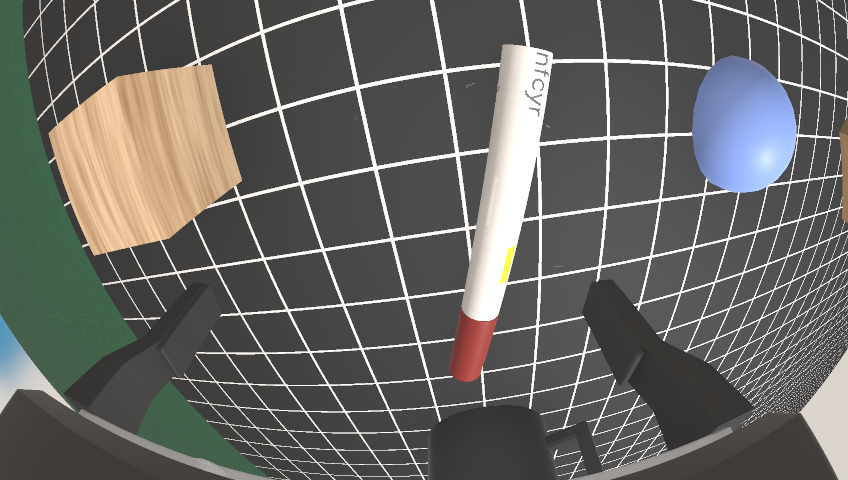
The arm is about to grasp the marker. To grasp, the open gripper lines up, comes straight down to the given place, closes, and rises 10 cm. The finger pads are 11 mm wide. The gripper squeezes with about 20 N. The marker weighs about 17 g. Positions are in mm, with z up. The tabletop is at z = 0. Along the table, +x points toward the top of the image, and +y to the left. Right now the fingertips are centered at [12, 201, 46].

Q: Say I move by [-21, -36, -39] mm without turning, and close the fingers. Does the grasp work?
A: Yes
